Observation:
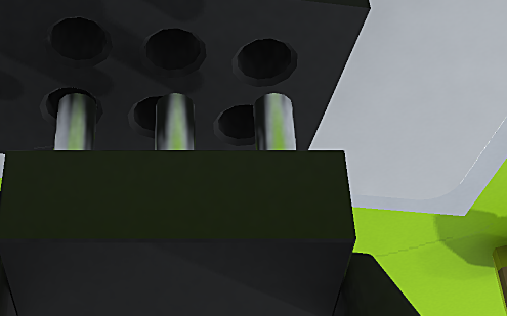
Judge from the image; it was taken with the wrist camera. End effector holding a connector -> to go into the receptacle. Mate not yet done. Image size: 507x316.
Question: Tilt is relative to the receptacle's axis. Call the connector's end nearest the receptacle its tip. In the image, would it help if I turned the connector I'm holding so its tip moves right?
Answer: No
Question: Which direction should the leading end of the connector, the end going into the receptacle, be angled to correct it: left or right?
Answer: left
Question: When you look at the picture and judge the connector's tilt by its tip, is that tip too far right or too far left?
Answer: The tip is too far right.
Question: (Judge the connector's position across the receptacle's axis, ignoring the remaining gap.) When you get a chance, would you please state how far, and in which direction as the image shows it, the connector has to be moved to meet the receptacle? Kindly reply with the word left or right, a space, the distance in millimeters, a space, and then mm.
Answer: left 1.0 mm
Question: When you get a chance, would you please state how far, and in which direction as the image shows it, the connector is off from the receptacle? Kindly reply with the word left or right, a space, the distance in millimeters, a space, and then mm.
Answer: right 1.0 mm
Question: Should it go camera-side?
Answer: Yes.
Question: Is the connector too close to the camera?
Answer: No.
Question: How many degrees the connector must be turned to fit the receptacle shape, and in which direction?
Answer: 9° clockwise
